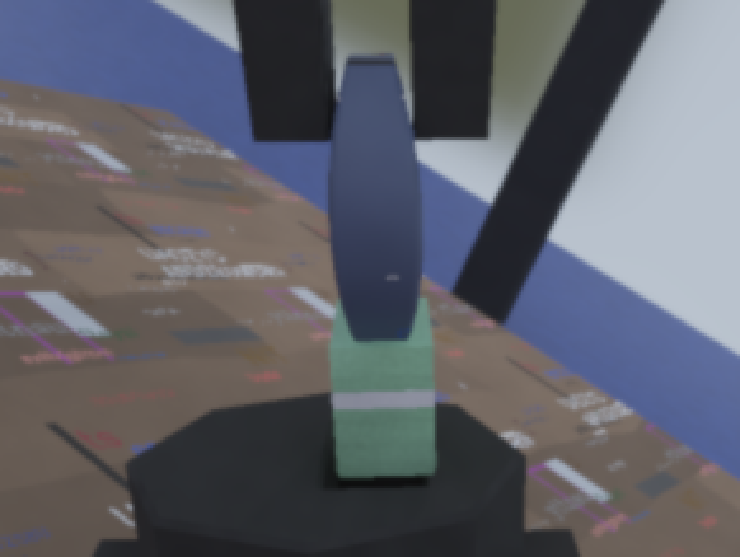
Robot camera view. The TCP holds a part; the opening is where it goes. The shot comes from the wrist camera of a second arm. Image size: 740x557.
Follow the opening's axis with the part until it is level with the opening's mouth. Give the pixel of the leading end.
(387, 451)
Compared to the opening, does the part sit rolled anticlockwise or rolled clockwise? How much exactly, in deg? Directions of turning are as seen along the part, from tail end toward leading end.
anticlockwise, 1°
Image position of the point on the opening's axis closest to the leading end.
(374, 441)
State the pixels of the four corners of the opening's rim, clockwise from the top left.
(333, 420), (421, 418), (423, 485), (321, 487)
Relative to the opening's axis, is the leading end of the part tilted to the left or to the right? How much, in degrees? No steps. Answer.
0°
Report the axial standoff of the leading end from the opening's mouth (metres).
0.0014 m
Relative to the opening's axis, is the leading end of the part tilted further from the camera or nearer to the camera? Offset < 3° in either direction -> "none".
none
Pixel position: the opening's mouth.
(375, 450)
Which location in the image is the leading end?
(386, 443)
